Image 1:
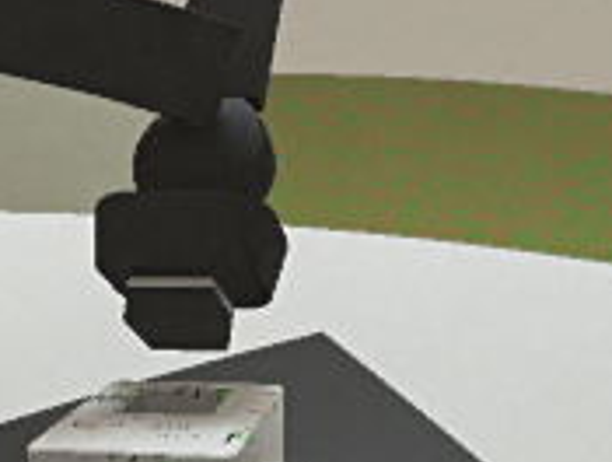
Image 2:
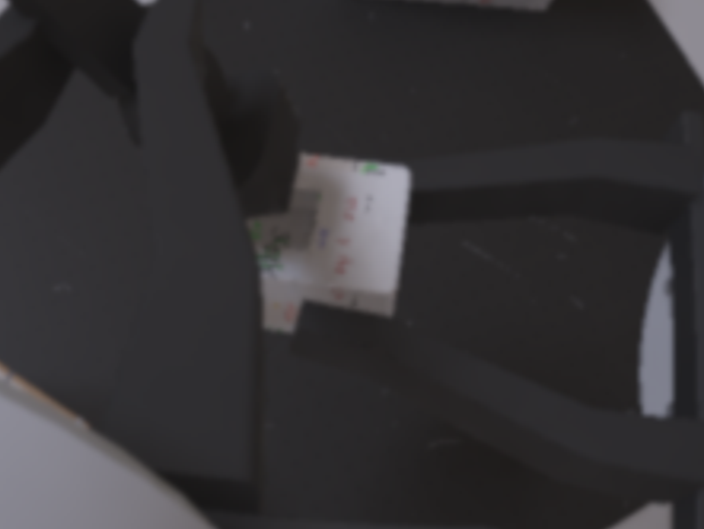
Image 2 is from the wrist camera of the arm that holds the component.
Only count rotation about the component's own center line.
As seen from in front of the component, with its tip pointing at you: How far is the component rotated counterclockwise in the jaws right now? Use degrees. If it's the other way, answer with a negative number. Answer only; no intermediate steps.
7
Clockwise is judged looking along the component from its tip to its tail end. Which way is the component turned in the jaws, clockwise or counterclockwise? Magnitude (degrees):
7° counterclockwise
